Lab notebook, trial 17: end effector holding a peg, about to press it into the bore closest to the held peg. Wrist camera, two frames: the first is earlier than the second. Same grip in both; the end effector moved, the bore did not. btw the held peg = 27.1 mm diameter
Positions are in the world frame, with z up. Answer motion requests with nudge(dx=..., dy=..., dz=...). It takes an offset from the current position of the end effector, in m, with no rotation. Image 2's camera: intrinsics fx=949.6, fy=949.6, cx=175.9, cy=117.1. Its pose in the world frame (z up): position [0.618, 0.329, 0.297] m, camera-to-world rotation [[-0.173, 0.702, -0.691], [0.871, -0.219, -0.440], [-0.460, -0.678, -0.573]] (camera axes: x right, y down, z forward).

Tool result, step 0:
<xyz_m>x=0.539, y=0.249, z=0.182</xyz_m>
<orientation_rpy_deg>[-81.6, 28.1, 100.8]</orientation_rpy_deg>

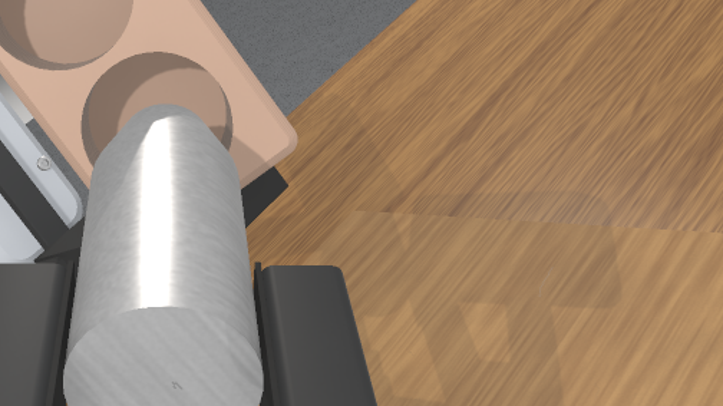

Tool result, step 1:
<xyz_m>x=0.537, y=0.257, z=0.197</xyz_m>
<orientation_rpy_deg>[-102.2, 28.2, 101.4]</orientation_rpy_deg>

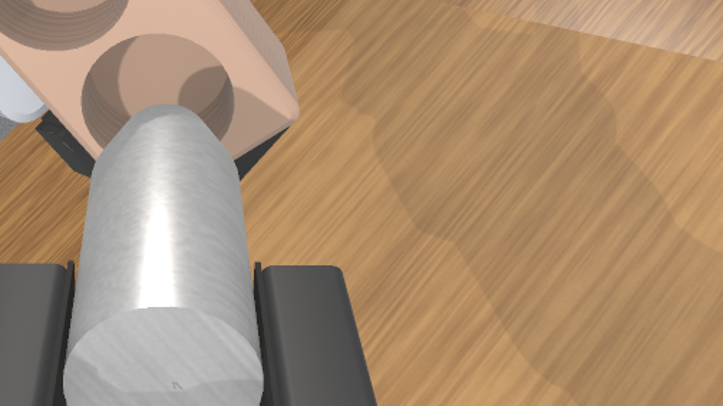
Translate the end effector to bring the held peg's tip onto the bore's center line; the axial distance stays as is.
nudge(dx=0.000, dy=-0.001, dz=0.002)
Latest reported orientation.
[-102.2, 28.2, 101.4]
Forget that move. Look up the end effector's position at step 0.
x=0.539, y=0.249, z=0.182
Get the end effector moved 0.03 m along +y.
nudge(dx=0.000, dy=0.030, dz=0.000)
